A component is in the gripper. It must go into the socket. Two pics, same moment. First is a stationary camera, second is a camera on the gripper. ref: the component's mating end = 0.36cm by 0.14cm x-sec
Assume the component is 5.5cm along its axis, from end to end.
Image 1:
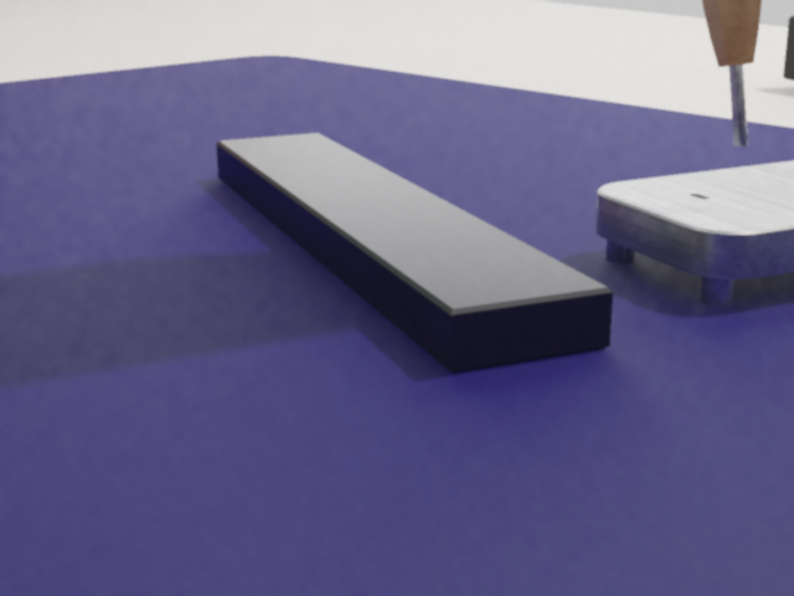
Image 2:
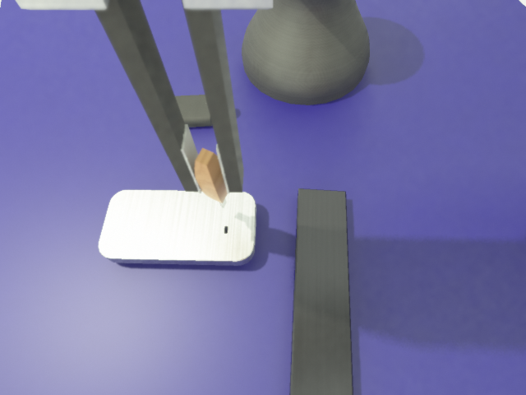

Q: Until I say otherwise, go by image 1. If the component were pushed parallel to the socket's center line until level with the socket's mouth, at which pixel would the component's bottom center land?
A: (735, 207)
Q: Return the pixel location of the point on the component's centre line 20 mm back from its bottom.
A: (732, 17)
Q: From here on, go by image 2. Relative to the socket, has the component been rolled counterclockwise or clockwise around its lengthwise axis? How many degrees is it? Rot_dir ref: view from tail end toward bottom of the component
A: clockwise, 23°
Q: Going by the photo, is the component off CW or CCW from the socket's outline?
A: It's off 23° CW.
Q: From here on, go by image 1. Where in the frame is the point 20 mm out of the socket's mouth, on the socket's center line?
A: (709, 76)
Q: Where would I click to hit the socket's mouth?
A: (699, 196)
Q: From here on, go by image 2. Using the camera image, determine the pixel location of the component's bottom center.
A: (224, 204)
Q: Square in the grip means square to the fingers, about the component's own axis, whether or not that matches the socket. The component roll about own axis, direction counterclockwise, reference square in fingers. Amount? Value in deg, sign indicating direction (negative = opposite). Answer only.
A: -23
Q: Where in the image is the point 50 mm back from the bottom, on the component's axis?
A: (207, 163)
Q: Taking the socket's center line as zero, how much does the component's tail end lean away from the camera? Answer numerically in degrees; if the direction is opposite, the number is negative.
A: -11
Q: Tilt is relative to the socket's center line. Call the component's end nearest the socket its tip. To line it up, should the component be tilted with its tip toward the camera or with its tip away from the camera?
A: Tilt it 11° with its tip toward the camera.
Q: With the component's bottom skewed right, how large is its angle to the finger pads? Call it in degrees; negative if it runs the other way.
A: -2
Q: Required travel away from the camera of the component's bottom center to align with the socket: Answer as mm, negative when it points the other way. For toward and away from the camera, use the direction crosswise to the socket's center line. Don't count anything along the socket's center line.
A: -8
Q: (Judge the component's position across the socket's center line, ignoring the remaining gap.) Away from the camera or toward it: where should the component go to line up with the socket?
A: Toward it
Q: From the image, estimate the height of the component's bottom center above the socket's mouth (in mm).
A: 10 mm
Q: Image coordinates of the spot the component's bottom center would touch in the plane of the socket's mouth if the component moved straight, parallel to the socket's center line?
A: (226, 214)
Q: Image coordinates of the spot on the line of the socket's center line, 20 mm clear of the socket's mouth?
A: (220, 211)
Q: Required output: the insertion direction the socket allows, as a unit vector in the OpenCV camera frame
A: [0.02, 0.47, 0.88]
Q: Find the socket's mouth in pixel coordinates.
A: (225, 229)
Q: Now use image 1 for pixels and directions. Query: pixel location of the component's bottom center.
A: (740, 145)
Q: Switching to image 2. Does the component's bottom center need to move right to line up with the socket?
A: no
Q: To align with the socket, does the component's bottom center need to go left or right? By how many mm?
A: left, 2 mm
